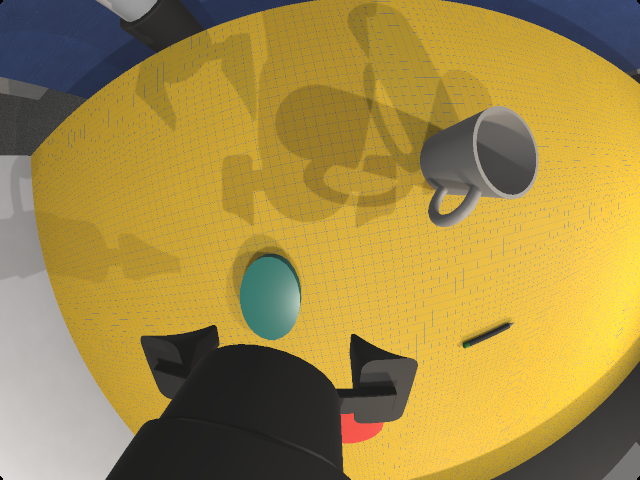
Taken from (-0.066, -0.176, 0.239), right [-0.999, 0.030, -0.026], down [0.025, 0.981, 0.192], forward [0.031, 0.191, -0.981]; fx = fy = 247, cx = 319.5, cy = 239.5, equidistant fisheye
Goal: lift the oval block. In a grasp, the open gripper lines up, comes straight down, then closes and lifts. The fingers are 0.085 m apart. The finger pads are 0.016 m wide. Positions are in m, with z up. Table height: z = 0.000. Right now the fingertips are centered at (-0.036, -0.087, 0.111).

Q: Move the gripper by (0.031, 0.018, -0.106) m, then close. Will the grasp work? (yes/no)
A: yes

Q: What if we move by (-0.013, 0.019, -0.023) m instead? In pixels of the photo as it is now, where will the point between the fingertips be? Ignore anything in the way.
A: (306, 345)

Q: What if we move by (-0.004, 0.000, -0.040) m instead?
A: (295, 312)

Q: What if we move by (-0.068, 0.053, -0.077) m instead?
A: (368, 340)

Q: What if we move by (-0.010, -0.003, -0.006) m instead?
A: (298, 333)
